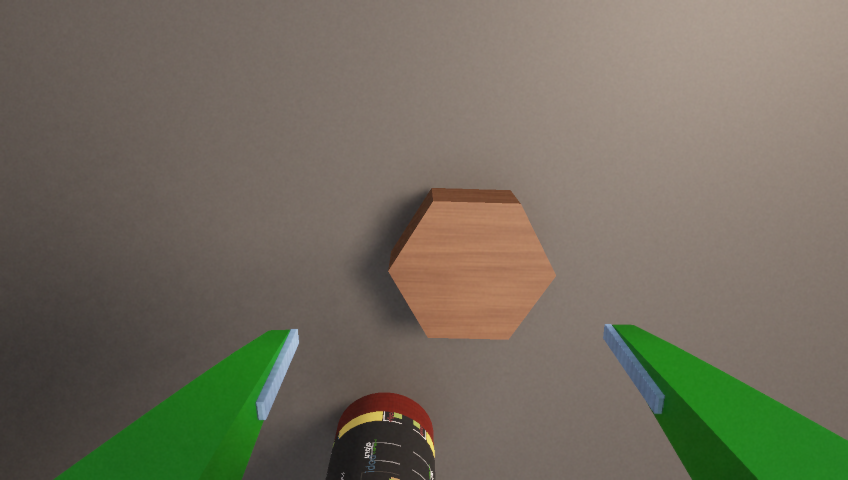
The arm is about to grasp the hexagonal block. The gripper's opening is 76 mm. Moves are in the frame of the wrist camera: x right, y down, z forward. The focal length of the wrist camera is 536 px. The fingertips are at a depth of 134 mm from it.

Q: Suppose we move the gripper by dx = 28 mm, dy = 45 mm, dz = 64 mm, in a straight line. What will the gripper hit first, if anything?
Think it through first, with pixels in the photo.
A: Path of the gripper's tip: (451, 333) to (517, 425)
Height above the table: 102 mm to 55 mm
Nothing is in the way.
Answer: Nothing

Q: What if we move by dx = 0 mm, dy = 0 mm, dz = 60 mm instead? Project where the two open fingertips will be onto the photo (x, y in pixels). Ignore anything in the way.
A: (337, 305) and (547, 302)

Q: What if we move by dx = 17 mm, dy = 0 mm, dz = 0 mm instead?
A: (365, 335) and (669, 330)

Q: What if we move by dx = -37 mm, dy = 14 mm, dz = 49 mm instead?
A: (222, 352) and (446, 348)

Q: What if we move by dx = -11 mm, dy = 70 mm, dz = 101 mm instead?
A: (326, 453) and (500, 450)

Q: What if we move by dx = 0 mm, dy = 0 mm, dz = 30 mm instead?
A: (321, 318) and (570, 314)

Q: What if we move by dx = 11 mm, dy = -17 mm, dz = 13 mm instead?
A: (350, 264) and (628, 260)

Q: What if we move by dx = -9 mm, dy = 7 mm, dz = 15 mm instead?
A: (279, 350) and (553, 346)
